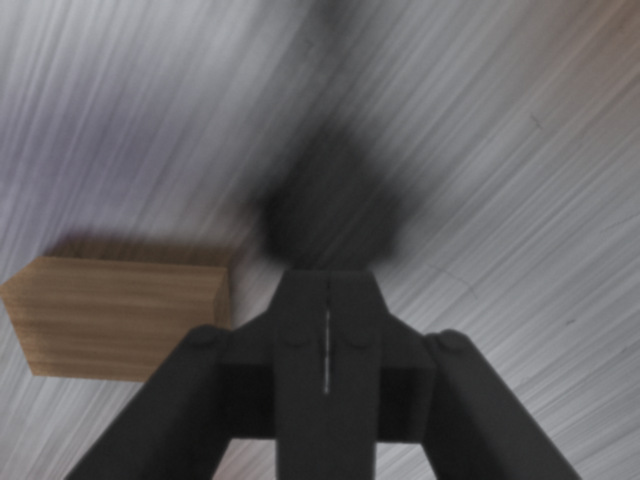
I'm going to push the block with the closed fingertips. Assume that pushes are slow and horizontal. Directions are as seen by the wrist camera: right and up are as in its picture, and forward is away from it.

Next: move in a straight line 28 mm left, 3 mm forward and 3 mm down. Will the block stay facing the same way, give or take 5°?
Yes.
